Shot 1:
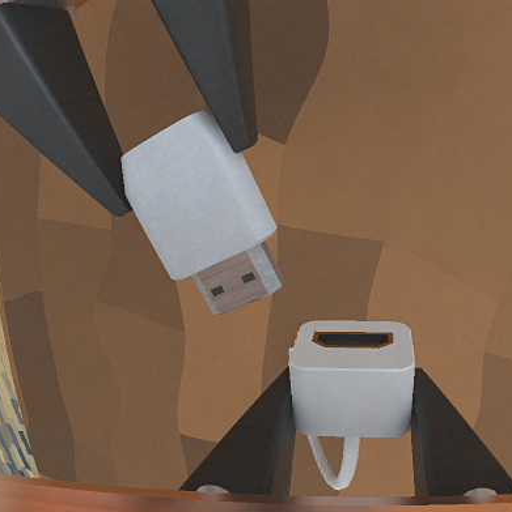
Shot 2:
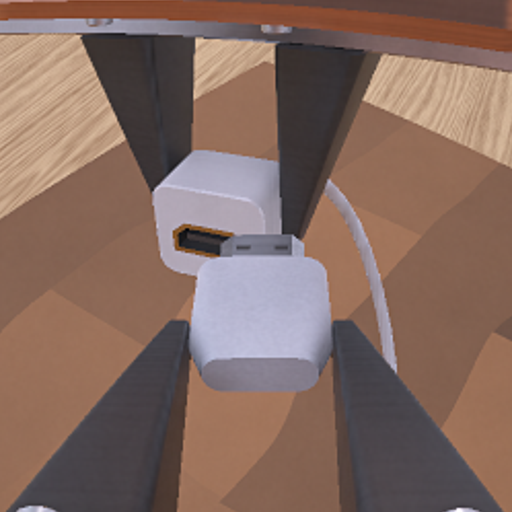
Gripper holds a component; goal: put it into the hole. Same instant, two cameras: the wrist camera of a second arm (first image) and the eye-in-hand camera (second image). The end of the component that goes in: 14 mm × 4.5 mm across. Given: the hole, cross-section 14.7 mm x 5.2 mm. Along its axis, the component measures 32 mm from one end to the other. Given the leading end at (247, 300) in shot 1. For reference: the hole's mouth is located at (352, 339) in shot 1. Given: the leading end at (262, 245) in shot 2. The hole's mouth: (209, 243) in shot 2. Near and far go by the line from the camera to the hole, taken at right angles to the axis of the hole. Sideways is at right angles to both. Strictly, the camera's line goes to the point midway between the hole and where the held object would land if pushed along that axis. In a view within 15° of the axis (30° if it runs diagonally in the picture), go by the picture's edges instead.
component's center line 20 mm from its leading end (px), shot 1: (194, 198)
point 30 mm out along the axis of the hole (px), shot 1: (352, 195)
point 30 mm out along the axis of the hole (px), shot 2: (137, 335)
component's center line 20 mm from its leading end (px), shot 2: (261, 318)
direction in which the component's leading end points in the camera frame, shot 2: [0.03, -0.66, 0.75]
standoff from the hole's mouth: 14 mm
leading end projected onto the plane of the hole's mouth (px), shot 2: (291, 204)
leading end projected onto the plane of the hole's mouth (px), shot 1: (255, 369)

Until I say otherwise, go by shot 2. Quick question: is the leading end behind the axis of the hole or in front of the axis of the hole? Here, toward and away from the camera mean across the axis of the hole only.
in front

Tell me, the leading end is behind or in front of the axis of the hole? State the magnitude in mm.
in front, 20 mm

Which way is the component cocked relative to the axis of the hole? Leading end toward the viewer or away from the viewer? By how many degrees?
away, 13.3 deg

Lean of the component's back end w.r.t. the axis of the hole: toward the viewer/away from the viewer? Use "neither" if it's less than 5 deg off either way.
toward

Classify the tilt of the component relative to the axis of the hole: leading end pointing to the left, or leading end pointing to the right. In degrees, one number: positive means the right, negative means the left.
-17.0

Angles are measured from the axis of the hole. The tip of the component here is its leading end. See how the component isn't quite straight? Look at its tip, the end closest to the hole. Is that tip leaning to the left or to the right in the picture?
Left

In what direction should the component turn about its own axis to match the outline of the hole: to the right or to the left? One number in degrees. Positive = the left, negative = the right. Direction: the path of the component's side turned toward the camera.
0.3
